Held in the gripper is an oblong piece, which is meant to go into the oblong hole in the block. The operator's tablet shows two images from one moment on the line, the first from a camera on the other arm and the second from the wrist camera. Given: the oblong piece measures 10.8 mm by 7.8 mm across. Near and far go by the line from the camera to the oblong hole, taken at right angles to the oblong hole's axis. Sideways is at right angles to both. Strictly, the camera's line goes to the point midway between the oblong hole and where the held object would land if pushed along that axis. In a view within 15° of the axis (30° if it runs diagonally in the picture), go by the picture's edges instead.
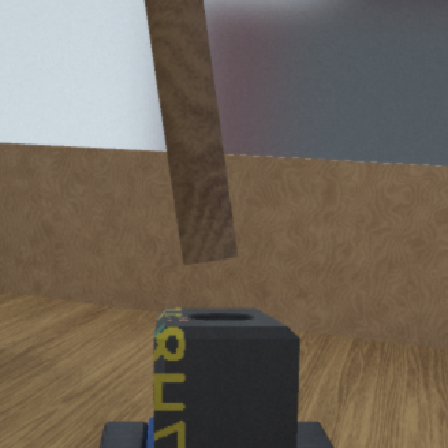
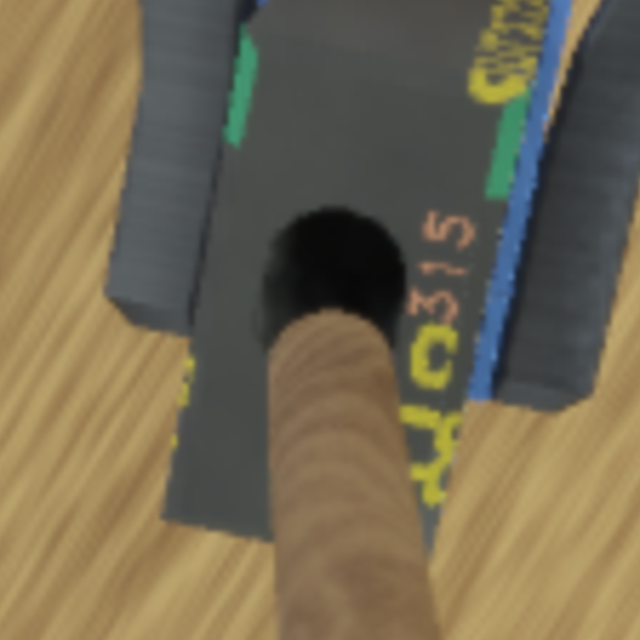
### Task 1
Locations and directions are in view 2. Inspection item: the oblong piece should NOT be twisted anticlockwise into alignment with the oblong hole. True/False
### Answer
True
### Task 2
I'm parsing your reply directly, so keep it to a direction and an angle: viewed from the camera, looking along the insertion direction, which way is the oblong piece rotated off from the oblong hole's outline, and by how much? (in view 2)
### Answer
counterclockwise 9°
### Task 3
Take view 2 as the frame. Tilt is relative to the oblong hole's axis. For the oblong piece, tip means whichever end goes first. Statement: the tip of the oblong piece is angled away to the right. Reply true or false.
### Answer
false
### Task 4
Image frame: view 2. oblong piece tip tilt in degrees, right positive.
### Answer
-9
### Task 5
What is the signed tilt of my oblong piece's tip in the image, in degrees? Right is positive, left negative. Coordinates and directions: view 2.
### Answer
-9°
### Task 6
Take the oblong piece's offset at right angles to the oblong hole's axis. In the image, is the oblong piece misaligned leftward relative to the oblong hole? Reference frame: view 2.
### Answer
No
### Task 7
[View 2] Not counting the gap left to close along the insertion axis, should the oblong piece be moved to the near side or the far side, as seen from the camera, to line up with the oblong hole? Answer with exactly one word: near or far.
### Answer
near
